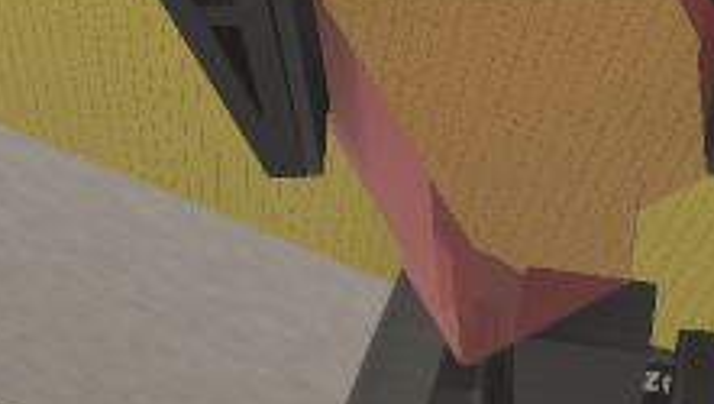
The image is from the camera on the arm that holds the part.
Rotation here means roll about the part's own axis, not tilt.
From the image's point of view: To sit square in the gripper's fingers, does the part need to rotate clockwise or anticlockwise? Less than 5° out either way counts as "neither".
clockwise
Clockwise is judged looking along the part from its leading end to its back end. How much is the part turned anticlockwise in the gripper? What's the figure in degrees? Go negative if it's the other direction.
-29.8
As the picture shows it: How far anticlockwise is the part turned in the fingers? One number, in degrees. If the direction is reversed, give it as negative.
+29.8
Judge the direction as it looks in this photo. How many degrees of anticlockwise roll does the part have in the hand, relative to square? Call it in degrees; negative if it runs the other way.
+29.8
